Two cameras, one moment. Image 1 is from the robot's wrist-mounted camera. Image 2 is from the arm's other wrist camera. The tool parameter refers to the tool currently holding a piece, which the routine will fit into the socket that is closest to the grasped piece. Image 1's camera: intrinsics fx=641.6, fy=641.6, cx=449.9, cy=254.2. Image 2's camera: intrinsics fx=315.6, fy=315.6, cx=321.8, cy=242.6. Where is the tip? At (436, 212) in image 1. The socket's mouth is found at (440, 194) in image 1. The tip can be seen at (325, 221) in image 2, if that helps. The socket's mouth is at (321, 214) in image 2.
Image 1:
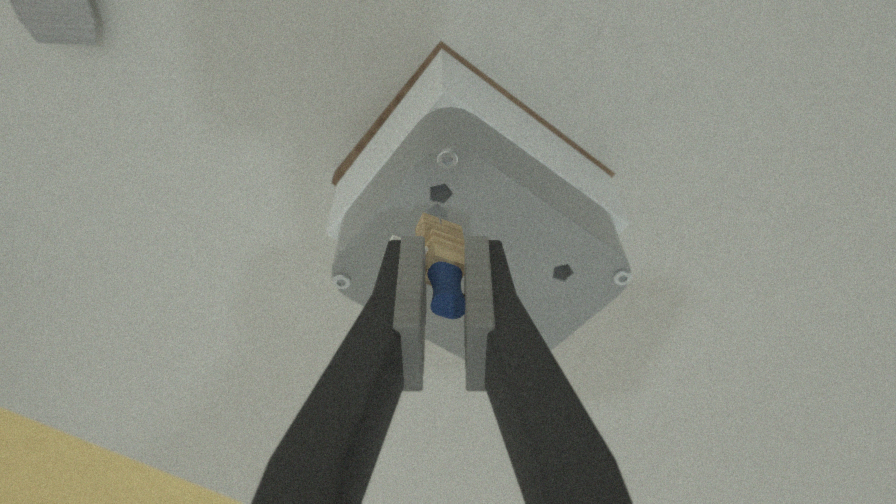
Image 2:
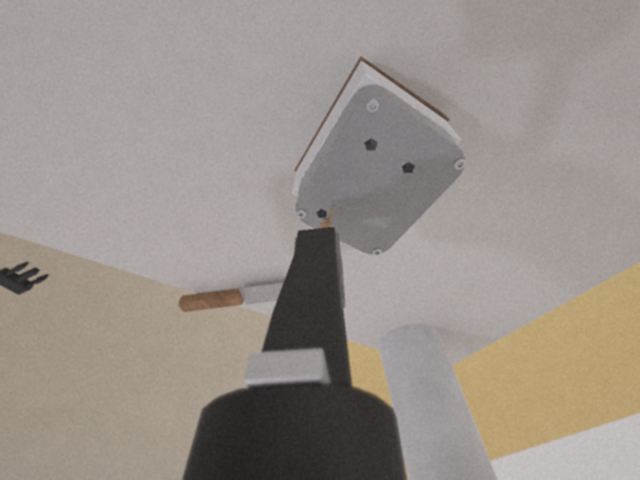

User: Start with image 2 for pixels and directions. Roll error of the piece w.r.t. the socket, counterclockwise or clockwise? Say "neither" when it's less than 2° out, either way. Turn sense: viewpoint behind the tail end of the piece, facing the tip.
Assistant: Counterclockwise
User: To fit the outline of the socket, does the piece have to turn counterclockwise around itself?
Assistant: No
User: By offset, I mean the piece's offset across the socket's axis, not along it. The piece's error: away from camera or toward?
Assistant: Away from the camera.
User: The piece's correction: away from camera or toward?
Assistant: Toward the camera.
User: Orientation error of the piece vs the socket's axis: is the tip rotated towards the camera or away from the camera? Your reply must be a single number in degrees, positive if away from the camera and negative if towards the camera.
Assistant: 3
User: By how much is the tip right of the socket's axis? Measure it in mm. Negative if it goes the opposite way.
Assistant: 2.4
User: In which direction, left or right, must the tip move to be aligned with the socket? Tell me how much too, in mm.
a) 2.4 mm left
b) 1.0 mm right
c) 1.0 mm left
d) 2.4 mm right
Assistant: a
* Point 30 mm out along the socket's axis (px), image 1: (441, 263)
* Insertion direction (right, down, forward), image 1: [-0.02, -0.61, 0.79]
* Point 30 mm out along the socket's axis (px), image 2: (319, 249)
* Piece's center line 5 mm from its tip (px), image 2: (324, 226)
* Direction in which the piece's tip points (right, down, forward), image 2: [0.12, -0.58, 0.81]
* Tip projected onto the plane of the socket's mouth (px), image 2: (326, 215)
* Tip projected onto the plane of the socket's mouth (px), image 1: (436, 200)
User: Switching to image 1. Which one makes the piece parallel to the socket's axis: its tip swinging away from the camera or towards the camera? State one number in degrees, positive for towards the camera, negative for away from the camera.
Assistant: 4
